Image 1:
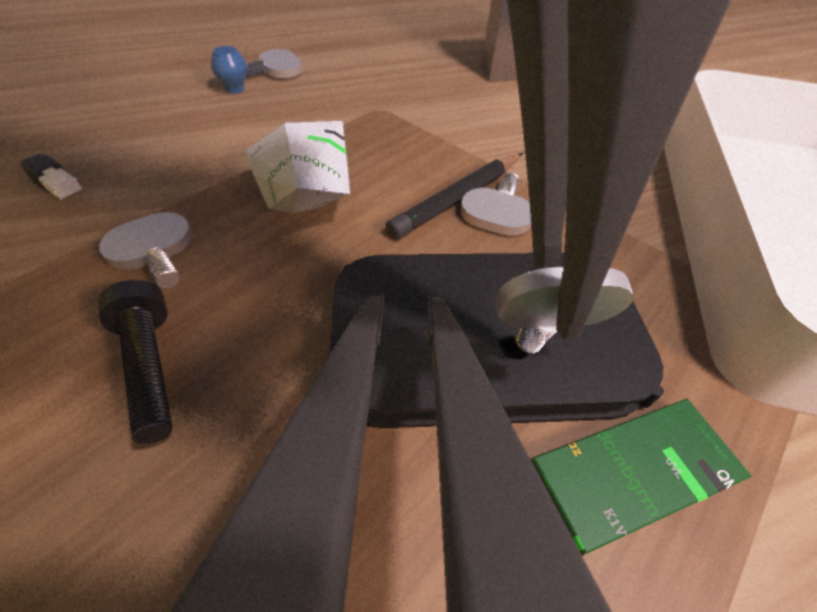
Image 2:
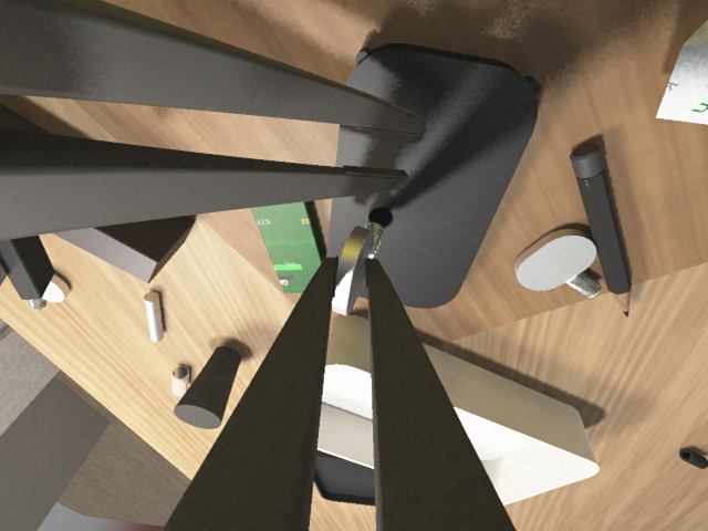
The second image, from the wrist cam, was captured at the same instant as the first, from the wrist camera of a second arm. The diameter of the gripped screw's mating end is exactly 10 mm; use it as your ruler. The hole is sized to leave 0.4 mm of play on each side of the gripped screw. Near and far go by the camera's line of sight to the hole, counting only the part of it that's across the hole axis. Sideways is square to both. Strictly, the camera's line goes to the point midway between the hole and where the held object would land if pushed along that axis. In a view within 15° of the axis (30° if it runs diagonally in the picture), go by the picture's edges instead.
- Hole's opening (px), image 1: (514, 346)
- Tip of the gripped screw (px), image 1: (528, 340)
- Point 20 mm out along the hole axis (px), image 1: (527, 314)
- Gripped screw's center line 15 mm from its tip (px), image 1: (543, 323)
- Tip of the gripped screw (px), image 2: (374, 230)
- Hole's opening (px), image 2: (380, 218)
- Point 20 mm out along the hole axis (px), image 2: (377, 242)
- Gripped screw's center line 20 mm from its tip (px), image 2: (361, 255)
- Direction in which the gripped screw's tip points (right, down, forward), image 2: [0.32, -0.61, 0.73]
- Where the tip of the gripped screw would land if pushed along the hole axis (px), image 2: (375, 223)
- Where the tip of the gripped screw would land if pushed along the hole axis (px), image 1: (524, 350)
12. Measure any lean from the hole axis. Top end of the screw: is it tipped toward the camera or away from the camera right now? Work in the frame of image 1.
toward
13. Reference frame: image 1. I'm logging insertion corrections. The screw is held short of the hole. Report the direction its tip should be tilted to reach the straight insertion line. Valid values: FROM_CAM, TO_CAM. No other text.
TO_CAM
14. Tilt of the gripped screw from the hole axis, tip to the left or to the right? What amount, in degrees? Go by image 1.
7 deg left
